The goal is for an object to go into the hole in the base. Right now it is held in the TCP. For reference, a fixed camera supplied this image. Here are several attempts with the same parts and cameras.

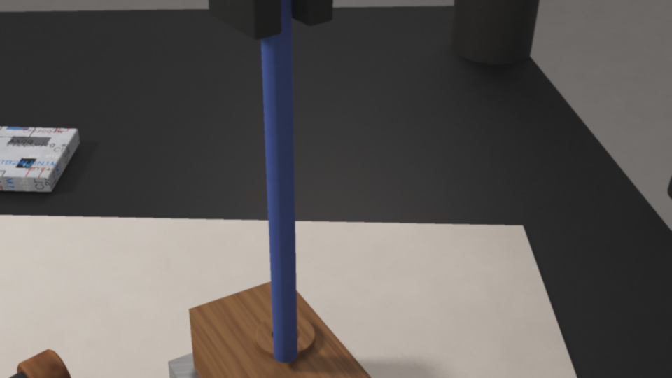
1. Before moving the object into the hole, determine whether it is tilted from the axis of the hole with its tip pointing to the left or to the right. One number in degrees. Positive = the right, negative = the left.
+0.9

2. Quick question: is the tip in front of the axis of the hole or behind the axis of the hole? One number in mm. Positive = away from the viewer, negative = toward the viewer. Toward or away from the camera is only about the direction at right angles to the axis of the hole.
-12.7
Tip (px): [285, 354]
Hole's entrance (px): [285, 333]
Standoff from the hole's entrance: 1.2 mm

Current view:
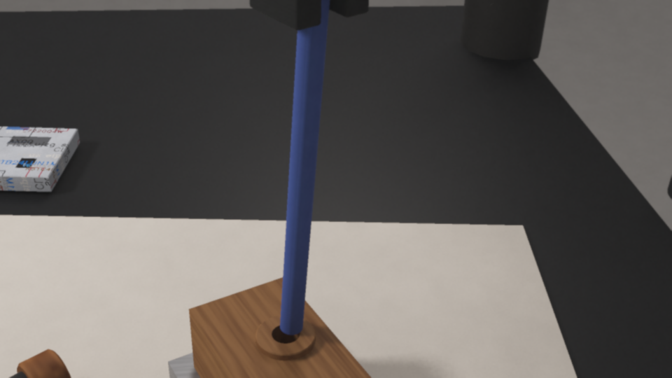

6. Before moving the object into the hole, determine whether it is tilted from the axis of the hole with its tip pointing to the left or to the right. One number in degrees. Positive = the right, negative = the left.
-2.9

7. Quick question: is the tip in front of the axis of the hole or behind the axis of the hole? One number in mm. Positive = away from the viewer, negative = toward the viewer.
+3.6
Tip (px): [291, 326]
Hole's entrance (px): [285, 333]
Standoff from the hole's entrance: 0.5 mm

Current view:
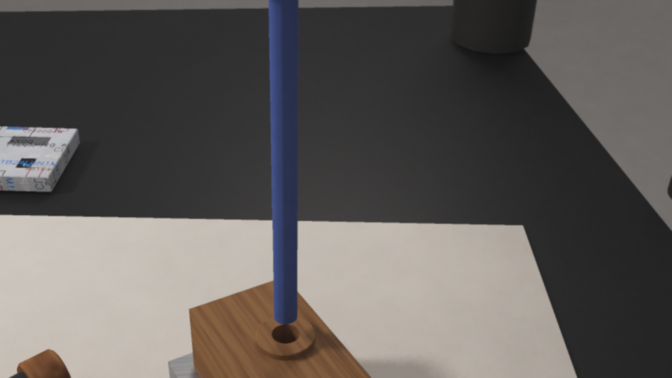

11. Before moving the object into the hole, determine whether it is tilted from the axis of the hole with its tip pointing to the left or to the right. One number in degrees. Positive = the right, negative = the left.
0.0

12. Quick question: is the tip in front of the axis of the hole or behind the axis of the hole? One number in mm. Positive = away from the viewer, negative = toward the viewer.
0.0
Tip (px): [285, 316]
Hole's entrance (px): [285, 333]
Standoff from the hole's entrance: 8.8 mm

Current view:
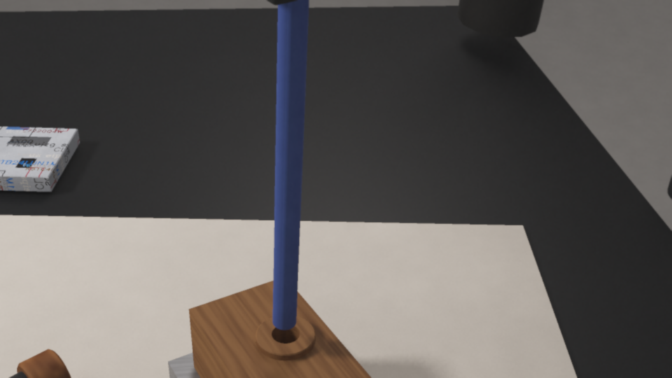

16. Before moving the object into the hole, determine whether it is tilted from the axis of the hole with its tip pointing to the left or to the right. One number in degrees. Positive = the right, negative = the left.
-1.5

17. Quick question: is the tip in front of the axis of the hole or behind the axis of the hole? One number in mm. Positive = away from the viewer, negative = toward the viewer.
-3.9
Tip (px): [284, 321]
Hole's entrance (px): [285, 333]
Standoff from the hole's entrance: 9.7 mm

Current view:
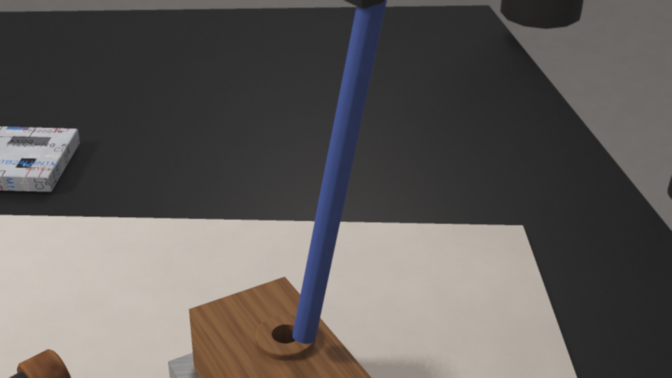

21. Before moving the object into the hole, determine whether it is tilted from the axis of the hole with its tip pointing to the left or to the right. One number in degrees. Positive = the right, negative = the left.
-9.2

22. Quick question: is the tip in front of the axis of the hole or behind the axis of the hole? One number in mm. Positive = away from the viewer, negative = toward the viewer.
-7.5
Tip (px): [304, 336]
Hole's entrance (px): [285, 333]
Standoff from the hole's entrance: 5.3 mm

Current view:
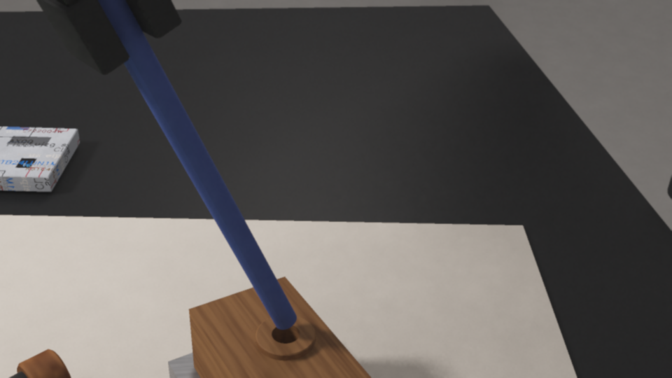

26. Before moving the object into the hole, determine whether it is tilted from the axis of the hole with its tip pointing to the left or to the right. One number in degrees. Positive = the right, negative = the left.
+19.4

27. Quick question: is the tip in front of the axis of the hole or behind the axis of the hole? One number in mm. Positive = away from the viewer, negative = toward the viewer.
+1.6
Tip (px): [285, 320]
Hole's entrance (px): [285, 333]
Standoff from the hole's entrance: 5.7 mm
